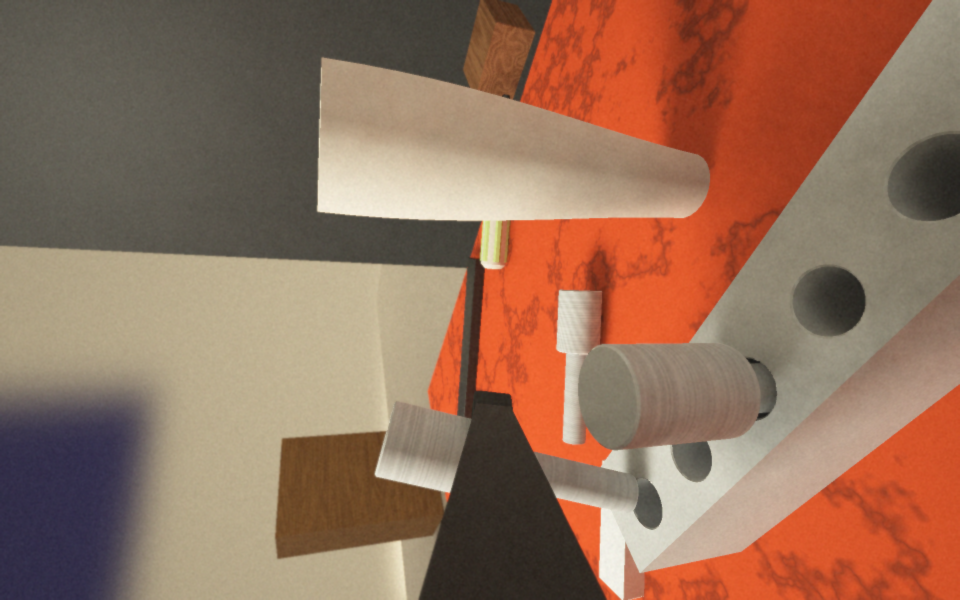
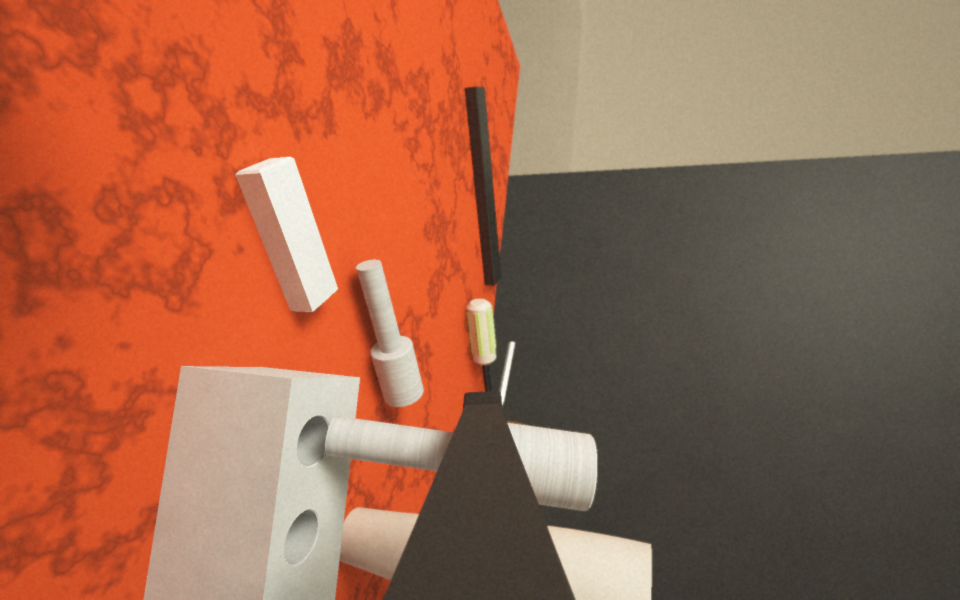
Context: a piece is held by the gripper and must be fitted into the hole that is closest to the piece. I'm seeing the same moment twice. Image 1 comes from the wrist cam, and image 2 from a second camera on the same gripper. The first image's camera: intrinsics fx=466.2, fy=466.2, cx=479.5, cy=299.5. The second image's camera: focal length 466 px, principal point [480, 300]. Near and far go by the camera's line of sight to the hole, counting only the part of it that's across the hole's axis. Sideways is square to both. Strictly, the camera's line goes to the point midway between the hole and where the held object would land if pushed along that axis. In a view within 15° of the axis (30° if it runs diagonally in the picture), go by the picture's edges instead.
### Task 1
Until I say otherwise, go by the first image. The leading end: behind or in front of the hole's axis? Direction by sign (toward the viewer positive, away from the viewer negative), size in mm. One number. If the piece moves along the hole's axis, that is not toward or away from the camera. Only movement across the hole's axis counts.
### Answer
-2.9
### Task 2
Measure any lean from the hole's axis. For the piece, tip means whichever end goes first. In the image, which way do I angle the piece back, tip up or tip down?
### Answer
Tip up
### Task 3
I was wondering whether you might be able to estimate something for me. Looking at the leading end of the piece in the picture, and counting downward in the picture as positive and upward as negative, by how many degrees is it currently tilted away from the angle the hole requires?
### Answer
+18°
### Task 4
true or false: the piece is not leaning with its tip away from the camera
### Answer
true
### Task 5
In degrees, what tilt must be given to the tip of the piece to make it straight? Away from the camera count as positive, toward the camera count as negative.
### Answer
+5°
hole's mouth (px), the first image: [645, 502]
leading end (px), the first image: [628, 493]
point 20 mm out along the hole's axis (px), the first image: [586, 511]
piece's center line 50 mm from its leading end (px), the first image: [467, 456]
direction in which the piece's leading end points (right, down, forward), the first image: [0.96, 0.26, 0.12]
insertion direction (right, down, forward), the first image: [0.94, 0.02, 0.34]
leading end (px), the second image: [332, 435]
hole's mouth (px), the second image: [314, 441]
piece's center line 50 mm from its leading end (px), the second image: [505, 460]
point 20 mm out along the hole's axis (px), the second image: [376, 451]
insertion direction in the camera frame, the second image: [-0.94, -0.04, 0.33]
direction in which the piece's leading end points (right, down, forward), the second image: [-0.99, -0.13, 0.03]
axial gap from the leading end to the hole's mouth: 2.9 mm
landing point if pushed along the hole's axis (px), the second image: [324, 434]
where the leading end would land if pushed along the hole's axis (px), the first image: [636, 492]
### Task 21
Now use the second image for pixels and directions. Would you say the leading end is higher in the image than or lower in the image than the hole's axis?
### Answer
higher
